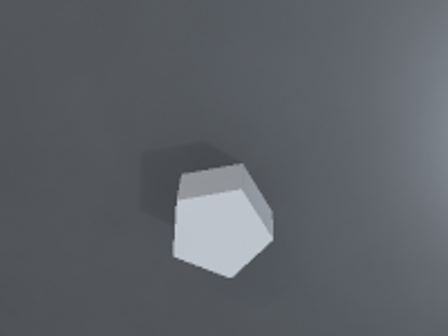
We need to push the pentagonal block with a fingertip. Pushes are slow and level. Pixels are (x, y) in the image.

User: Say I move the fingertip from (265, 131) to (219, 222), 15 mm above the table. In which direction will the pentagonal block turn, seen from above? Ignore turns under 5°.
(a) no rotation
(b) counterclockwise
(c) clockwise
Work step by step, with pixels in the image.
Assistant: In the image, it goes mostly down.
The center of mass is at (220, 219).
The push's line passes through the center of mass.
Pushing down, through the center of mass, slides it with almost no turn.
Answer: a
